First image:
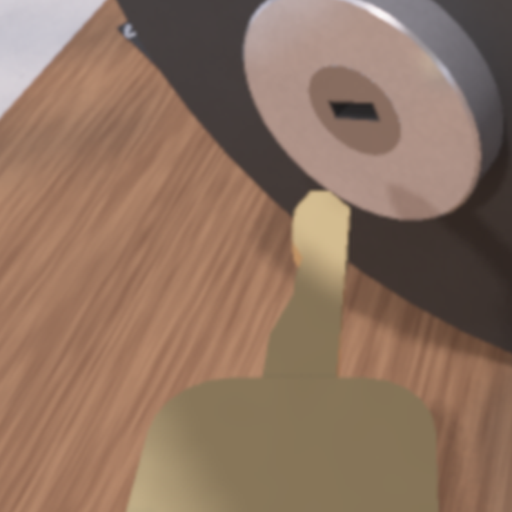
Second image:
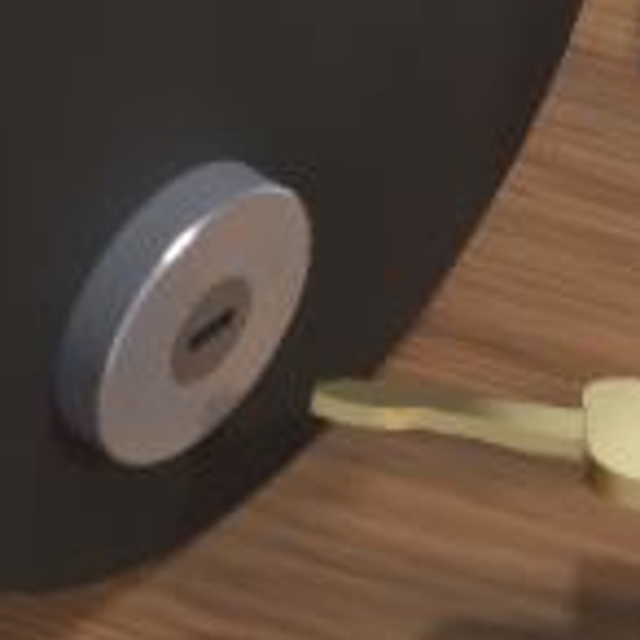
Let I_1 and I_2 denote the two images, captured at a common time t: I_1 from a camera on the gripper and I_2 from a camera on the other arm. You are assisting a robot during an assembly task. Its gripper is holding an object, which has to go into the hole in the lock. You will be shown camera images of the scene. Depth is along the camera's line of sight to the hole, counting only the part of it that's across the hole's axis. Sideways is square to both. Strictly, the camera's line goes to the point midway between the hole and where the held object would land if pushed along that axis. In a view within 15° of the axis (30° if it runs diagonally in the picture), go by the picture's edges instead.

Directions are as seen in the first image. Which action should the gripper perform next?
Swing the object's tail end 19 degrees left and 27 degrees away from the camera, pivoting on its tip. Roll it 19 degrees counterclockwise, as seen from its tail end. Shift the object 3.6 mm left. Then slide it straight in.
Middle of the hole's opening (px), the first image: [354, 110]
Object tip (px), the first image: [320, 199]
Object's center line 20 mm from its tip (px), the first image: [305, 336]
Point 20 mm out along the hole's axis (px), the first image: [245, 231]
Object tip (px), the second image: [313, 397]
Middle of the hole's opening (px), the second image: [211, 330]
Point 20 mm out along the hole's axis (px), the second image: [371, 434]
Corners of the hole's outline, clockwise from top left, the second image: [189, 337], [233, 304], [232, 323], [187, 356]
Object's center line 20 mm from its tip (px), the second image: [517, 426]
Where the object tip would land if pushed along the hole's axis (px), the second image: [224, 340]
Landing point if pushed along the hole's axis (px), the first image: [378, 132]
